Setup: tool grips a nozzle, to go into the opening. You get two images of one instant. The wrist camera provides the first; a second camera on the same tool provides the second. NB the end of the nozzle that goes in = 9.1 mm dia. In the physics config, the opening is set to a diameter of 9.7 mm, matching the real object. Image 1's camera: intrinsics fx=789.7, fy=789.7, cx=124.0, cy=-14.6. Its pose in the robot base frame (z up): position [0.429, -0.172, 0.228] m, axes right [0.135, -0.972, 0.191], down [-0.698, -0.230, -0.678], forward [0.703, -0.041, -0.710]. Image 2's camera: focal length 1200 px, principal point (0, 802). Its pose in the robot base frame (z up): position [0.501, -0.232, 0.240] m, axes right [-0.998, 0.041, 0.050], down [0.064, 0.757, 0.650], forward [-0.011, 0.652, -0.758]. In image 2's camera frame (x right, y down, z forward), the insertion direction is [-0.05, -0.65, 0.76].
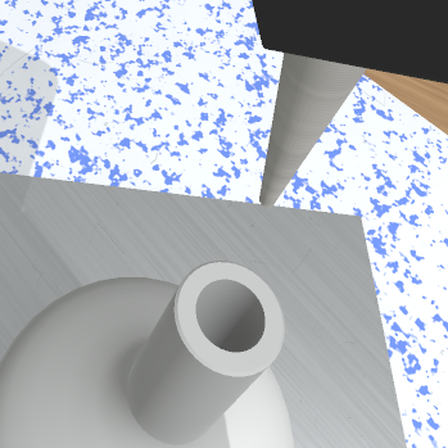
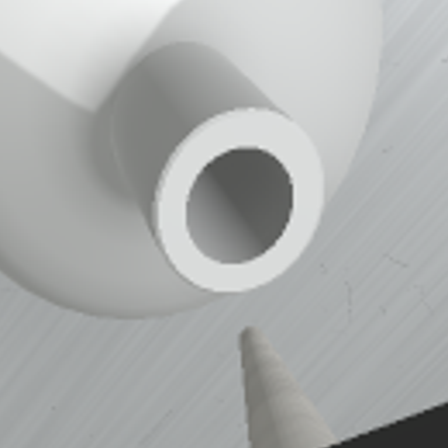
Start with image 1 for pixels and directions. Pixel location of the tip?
(266, 200)
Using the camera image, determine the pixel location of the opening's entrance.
(230, 314)
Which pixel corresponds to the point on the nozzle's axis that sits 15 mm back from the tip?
(297, 123)
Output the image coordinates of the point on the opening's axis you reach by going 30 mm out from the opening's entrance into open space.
(310, 208)
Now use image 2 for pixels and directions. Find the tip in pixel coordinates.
(251, 337)
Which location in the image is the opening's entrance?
(239, 207)
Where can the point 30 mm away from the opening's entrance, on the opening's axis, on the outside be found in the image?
(324, 325)
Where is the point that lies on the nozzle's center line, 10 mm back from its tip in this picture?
(274, 403)
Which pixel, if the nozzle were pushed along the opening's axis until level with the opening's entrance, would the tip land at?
(197, 243)
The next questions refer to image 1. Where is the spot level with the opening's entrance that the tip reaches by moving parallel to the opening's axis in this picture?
(211, 284)
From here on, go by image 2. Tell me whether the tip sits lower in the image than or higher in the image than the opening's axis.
lower
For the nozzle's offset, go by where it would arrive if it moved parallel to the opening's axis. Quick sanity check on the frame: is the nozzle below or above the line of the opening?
Below
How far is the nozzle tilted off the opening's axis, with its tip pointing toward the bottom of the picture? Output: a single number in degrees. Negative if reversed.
-6
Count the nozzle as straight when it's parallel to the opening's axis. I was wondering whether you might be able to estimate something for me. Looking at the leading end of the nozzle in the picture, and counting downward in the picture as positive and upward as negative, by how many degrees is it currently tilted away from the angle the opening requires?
-6°
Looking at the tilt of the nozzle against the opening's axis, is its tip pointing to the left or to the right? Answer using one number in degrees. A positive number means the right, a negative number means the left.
+1
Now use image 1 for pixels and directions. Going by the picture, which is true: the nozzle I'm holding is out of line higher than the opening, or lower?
higher
